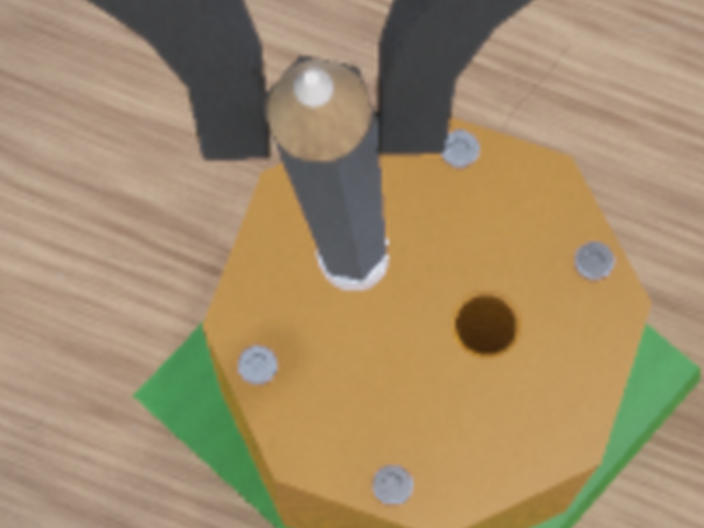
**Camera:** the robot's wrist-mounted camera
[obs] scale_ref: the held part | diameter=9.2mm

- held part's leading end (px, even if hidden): [354, 257]
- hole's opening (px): [486, 323]
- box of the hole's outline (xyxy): [455, 294, 517, 353]
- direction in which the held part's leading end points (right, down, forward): [0.05, 0.11, 0.99]
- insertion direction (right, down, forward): [0.02, 0.29, 0.96]
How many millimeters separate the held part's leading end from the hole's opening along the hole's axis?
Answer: Can't tell exactly from nearly end-on: about 29 to 60 mm. A look from the side would help.
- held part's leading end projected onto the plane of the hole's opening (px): [352, 337]
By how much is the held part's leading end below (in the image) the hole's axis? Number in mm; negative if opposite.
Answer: 2
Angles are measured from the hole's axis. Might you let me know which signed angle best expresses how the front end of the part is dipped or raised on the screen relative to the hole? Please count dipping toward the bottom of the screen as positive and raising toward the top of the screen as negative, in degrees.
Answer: -10°
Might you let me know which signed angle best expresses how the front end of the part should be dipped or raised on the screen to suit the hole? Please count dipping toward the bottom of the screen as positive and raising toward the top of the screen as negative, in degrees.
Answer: +10°
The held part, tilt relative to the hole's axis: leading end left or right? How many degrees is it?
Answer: right, 2°
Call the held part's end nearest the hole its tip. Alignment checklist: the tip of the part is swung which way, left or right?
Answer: right
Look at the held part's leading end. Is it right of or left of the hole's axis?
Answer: left
